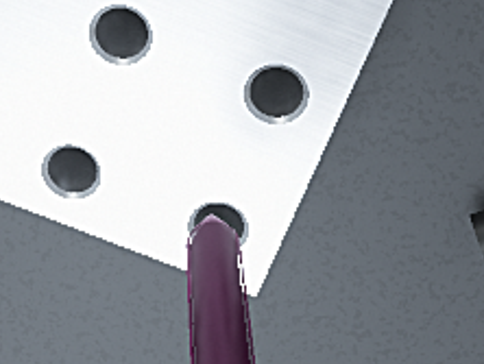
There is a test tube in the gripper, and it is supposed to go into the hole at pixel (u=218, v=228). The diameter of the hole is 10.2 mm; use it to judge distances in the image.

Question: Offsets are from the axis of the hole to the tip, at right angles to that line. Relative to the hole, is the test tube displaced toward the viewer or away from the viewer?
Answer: Toward the viewer

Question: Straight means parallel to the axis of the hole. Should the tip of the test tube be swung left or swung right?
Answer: It should be swung right.
